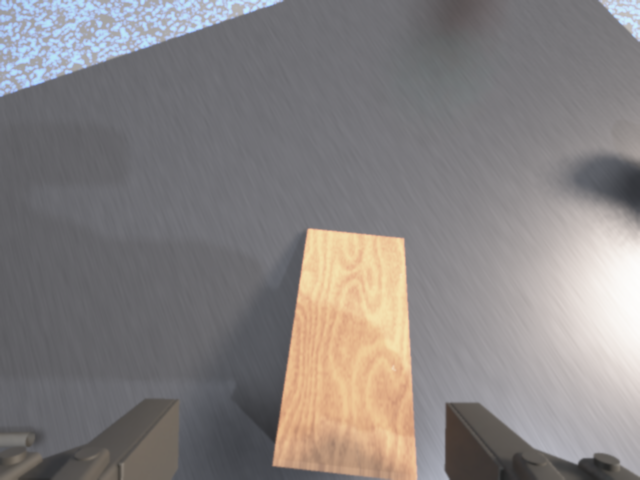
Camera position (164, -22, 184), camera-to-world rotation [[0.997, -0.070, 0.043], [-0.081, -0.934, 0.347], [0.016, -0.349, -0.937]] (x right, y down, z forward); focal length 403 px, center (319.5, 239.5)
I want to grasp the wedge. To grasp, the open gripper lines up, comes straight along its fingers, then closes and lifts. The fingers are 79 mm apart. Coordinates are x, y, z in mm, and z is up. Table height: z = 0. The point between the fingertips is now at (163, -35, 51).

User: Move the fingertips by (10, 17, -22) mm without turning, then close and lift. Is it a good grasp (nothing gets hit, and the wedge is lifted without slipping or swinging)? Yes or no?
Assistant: Yes
